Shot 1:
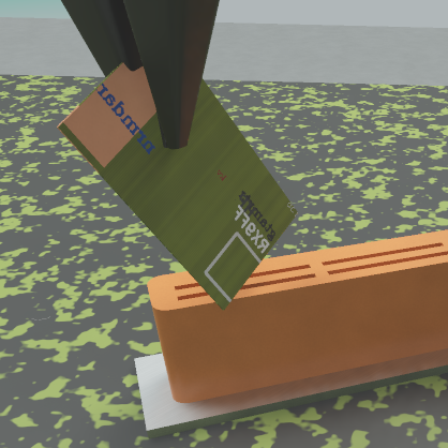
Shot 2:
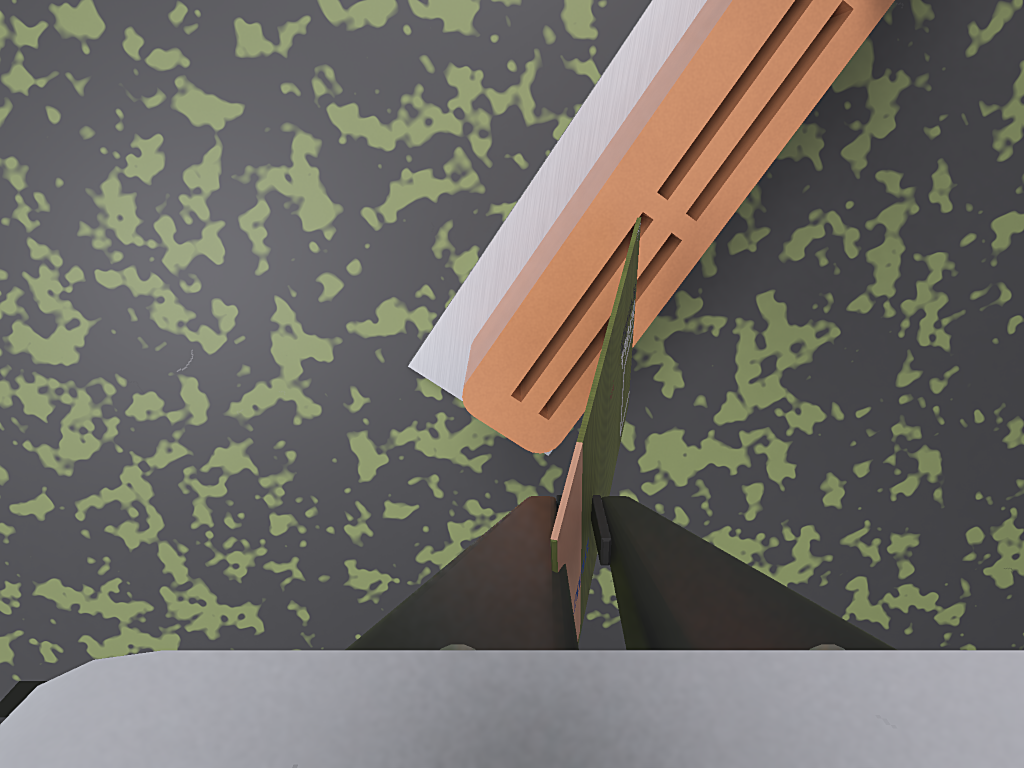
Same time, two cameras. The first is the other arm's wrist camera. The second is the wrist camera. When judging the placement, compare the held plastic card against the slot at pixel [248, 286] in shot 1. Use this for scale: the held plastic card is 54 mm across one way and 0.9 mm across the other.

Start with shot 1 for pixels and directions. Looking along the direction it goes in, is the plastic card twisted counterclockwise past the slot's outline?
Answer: Yes.
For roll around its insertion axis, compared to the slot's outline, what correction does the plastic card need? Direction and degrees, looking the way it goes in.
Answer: Clockwise 34°
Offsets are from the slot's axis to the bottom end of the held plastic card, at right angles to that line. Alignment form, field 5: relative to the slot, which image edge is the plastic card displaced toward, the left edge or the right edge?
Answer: Right edge
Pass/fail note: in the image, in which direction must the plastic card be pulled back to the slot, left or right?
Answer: Left
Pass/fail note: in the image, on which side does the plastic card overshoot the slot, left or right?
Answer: Right
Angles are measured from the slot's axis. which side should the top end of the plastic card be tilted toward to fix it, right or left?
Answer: right
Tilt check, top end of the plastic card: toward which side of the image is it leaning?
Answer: Left
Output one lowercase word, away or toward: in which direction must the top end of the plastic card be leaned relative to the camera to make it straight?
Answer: away
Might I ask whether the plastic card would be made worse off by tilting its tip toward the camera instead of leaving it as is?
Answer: No
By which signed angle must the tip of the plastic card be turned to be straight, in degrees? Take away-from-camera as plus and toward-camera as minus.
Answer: -6°
